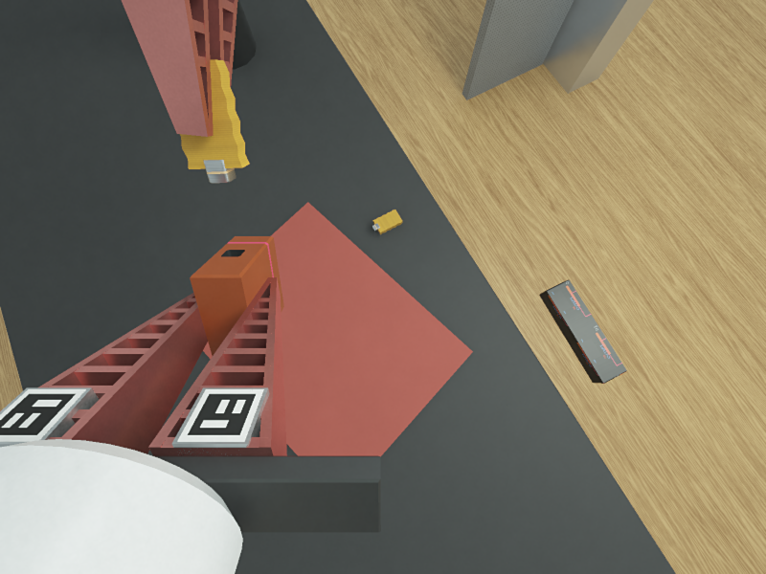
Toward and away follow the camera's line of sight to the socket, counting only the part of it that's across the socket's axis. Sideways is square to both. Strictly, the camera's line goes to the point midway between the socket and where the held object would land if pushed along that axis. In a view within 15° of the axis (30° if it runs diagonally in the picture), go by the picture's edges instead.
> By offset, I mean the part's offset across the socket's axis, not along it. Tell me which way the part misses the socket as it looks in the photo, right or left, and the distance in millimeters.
Right, 2 millimeters
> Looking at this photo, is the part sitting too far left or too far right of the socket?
It's sitting too far right.
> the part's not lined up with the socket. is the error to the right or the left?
to the right
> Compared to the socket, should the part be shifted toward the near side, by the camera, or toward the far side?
Toward the far side, 3 mm.
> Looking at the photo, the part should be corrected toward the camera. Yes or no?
No
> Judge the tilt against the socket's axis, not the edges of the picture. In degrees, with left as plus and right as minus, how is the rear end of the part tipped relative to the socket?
+3.2°
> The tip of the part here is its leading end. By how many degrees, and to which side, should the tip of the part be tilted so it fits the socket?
3.2° to the left
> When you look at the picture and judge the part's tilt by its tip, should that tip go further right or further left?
The tip should go further left.
